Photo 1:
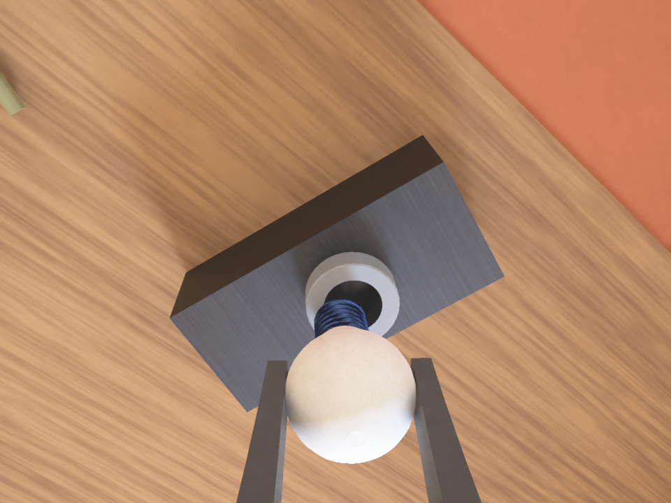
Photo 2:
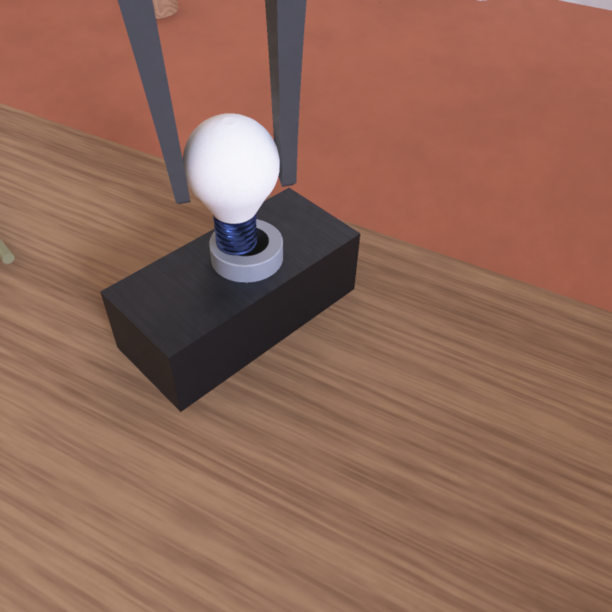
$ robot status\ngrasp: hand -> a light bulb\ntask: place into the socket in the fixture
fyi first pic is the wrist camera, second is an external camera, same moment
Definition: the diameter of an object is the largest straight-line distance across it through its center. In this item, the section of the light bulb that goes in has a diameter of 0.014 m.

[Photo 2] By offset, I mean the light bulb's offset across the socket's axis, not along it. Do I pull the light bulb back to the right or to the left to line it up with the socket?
right

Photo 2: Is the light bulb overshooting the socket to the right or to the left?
left

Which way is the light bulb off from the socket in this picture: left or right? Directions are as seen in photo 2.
left

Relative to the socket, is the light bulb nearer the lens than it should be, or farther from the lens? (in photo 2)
Nearer

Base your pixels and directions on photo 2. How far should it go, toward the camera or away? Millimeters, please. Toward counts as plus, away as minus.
-3.2 mm
